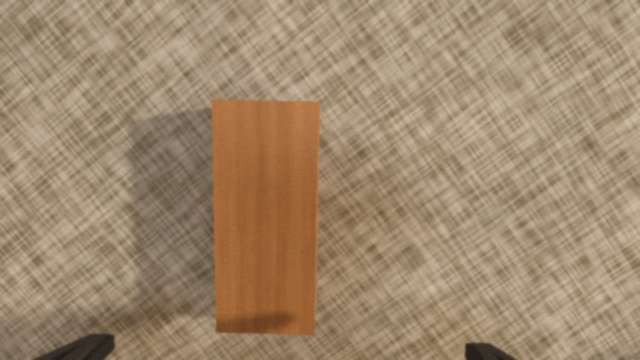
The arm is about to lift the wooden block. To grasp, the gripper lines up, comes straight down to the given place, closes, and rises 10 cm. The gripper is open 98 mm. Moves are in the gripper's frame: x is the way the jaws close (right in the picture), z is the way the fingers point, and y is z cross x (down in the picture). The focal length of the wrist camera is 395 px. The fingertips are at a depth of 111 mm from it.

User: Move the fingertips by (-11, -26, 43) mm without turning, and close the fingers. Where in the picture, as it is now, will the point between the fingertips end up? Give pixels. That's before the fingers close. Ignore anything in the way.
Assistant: (269, 218)

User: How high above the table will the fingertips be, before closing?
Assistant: 28 mm

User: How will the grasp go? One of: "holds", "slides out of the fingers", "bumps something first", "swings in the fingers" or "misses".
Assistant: holds
